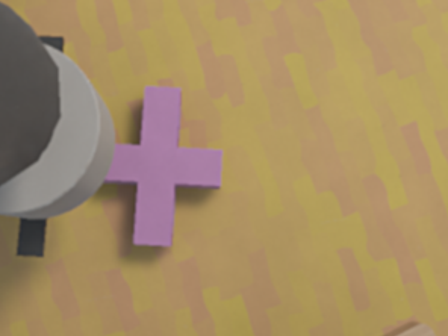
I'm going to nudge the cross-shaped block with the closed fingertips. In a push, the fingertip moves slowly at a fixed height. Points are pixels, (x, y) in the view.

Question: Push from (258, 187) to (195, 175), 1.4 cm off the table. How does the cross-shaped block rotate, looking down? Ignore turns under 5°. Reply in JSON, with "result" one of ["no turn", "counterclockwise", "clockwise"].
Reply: {"result": "no turn"}
